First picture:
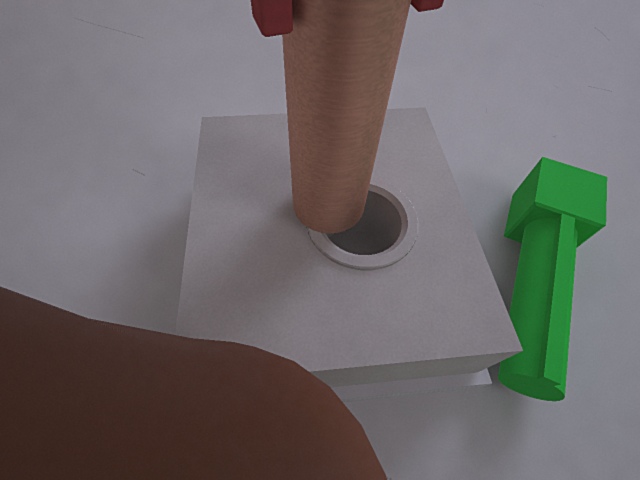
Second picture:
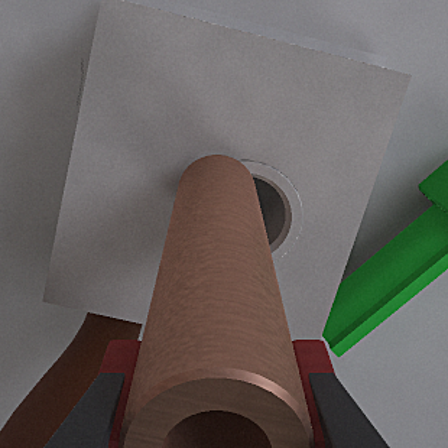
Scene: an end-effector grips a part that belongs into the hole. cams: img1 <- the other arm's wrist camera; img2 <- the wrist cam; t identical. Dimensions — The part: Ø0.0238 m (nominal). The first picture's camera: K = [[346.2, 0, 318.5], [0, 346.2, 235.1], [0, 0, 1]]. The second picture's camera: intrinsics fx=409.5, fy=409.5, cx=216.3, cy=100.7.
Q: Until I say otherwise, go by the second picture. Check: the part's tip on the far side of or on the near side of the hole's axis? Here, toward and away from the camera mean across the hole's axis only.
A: Near side
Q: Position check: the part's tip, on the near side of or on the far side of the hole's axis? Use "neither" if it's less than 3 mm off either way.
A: Near side
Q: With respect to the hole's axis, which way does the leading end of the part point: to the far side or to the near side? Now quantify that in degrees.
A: 0 deg
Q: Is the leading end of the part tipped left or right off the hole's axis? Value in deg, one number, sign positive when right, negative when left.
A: 0
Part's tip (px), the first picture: (328, 203)
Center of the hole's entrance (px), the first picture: (362, 217)
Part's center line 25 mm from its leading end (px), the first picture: (333, 147)
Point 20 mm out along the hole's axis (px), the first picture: (371, 175)
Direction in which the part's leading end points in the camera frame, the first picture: [-0.02, 0.53, 0.85]
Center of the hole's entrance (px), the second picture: (244, 218)
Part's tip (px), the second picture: (216, 191)
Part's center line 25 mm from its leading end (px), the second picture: (216, 233)
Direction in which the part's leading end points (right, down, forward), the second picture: [0.00, -0.19, 0.98]
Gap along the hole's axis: 0 mm
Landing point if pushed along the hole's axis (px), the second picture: (216, 191)
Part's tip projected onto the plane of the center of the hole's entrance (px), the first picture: (328, 203)
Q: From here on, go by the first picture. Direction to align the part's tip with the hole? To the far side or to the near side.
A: Near side
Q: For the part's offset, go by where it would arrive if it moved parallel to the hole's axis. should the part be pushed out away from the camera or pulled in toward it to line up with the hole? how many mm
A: pulled in toward the camera, 4 mm
